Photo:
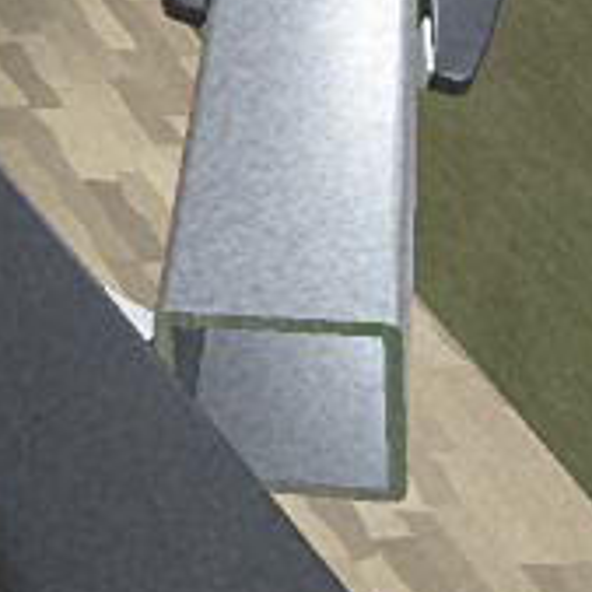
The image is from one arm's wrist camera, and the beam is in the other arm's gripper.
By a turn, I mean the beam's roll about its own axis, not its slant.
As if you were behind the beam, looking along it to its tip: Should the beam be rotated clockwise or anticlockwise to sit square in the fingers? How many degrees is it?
anticlockwise, 21 deg
